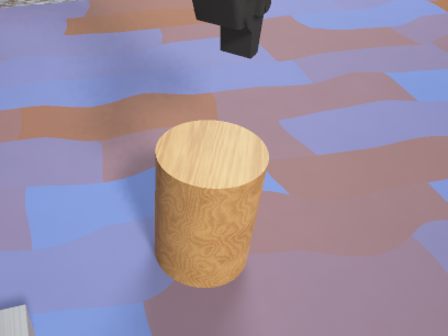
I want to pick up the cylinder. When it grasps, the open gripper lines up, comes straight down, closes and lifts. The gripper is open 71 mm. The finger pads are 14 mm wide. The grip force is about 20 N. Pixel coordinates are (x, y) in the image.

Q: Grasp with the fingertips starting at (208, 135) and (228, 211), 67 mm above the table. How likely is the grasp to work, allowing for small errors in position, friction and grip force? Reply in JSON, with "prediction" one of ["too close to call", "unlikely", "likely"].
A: {"prediction": "too close to call"}
